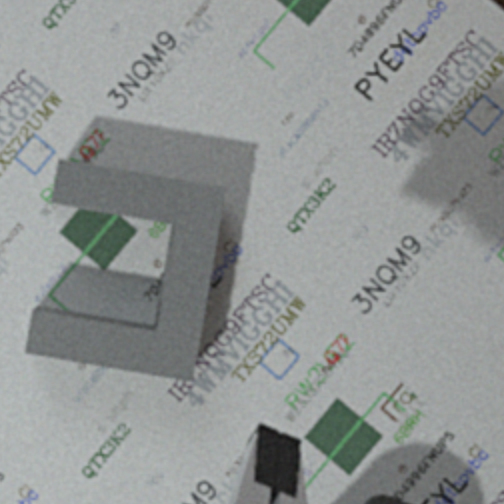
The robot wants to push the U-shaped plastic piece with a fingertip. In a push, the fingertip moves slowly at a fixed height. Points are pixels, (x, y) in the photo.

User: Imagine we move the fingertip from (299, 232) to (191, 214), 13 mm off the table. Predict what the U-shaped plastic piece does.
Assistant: It slides, and turns counterclockwise by about 15° (seen from above).
